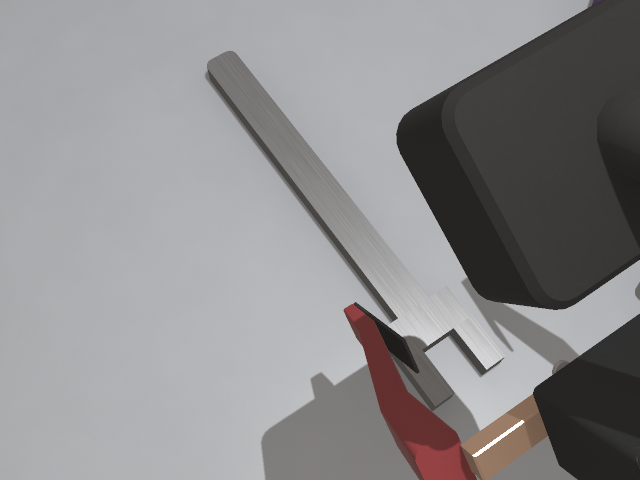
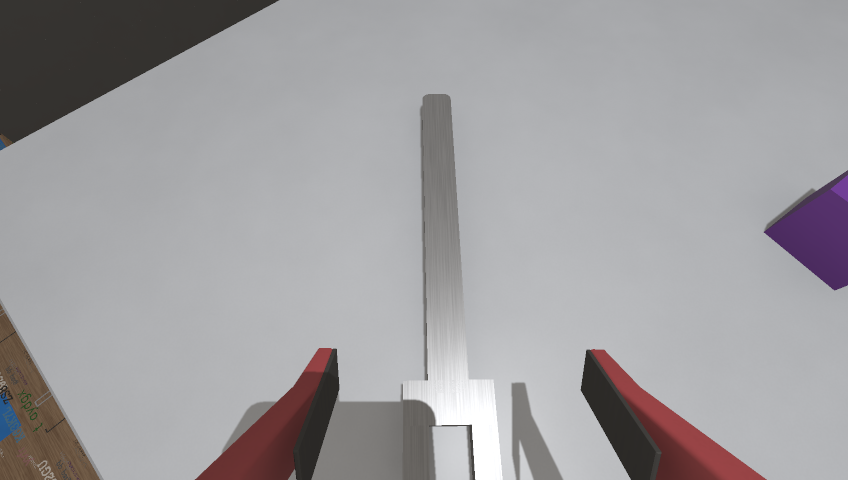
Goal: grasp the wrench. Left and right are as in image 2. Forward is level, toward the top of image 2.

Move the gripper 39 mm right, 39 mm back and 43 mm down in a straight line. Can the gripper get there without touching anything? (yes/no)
yes
